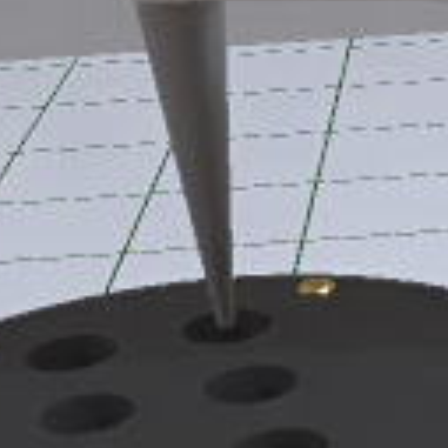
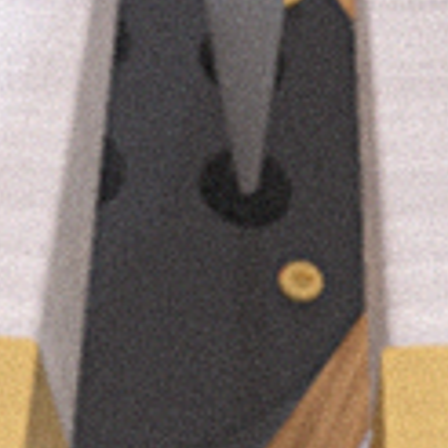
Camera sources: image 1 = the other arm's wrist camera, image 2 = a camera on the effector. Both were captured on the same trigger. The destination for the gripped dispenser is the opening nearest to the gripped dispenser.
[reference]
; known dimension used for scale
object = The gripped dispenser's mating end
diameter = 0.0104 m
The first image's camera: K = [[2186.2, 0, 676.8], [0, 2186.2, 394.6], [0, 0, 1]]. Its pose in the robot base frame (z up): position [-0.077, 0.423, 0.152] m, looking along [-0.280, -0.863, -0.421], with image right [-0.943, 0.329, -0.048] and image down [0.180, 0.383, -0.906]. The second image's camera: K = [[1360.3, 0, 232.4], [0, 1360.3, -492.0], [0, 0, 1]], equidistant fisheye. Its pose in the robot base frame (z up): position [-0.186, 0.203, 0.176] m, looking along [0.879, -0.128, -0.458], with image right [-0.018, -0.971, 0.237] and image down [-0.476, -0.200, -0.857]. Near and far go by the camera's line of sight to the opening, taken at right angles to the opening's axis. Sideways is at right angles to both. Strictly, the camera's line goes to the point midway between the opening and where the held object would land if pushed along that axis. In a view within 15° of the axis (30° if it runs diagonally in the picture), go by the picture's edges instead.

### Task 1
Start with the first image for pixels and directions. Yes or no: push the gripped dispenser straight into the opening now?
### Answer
No. Swing the gripped dispenser's rear end 14.8° away from the camera, pivoting on its lower end. Then push it straight in.
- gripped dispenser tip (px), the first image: [225, 323]
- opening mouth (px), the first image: [226, 326]
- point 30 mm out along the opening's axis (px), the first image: [192, 91]
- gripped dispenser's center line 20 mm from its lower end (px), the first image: [206, 187]
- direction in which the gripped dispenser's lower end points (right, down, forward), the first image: [-0.02, 0.77, 0.63]
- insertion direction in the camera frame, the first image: [0.05, 0.91, 0.42]
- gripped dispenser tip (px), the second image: [248, 185]
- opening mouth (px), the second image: [245, 187]
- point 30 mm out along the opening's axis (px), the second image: [322, 23]
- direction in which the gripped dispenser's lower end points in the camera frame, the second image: [0.02, 0.89, 0.46]
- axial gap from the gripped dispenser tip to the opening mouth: 0.4 mm
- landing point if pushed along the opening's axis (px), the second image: [247, 187]
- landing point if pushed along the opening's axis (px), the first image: [226, 326]
